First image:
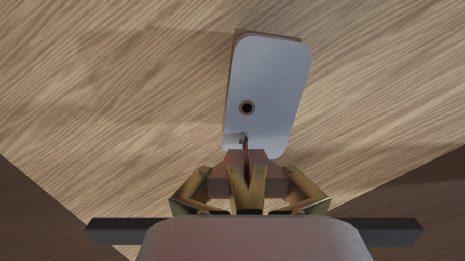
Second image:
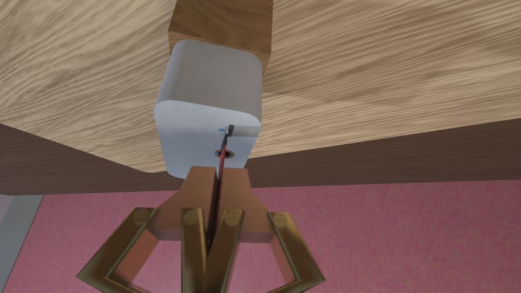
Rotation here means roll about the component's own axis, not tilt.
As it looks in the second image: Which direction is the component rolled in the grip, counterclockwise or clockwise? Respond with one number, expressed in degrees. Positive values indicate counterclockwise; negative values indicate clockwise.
-15

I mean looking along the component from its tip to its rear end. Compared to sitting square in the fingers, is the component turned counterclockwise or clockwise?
counterclockwise

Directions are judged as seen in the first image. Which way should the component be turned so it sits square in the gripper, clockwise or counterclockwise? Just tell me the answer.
counterclockwise
